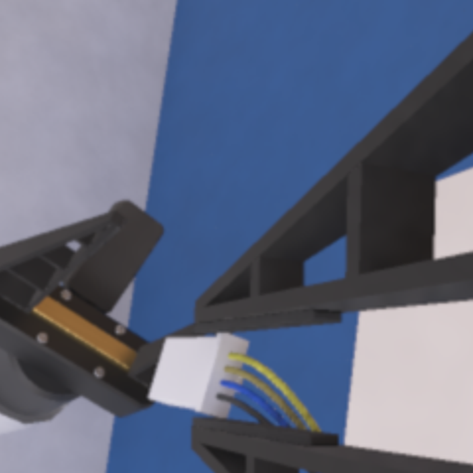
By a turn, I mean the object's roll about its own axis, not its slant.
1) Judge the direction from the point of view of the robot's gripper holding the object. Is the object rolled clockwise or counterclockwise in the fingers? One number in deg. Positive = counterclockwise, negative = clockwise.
-16.0
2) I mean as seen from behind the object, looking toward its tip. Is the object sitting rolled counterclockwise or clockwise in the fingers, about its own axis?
Clockwise
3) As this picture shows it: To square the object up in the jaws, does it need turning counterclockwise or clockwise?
Counterclockwise
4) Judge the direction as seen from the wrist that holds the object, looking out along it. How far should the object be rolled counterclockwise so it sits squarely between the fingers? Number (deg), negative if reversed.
16.0
